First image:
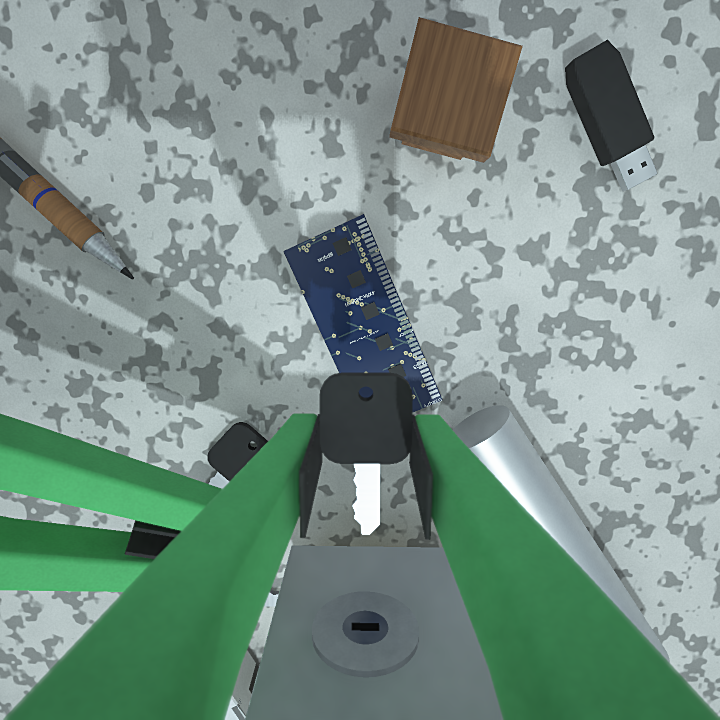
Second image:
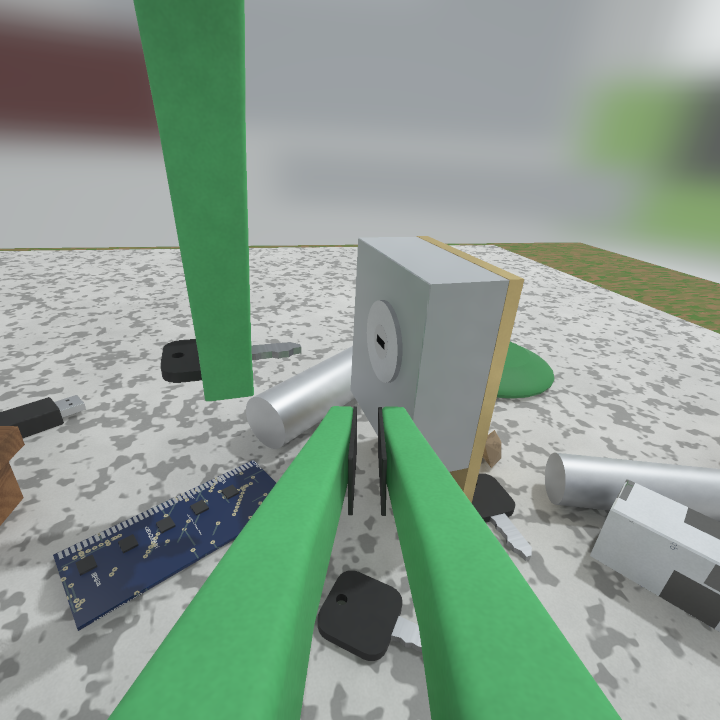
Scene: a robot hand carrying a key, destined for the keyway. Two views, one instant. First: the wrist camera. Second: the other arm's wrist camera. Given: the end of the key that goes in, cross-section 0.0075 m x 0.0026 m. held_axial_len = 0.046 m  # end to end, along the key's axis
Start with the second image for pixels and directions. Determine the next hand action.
It's lined up and straight, so slide it straight in.

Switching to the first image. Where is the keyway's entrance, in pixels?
(365, 626)

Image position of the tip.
(365, 531)

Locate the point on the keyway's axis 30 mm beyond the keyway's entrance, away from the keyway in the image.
(366, 534)

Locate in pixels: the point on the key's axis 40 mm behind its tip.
(365, 395)

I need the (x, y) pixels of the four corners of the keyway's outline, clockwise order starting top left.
(351, 622), (379, 623), (379, 631), (351, 630)

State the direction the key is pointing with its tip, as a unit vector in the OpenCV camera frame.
[0.00, 0.98, 0.20]

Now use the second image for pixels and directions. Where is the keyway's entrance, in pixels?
(380, 341)

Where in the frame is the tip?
(300, 348)

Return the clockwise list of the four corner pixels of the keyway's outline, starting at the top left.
(377, 333), (385, 342), (384, 350), (376, 341)

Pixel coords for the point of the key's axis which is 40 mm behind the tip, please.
(181, 359)

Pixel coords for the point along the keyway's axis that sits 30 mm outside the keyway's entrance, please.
(303, 349)

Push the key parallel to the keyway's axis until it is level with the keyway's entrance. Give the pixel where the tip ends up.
(380, 341)

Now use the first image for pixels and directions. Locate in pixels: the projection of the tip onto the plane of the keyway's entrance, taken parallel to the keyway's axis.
(365, 627)
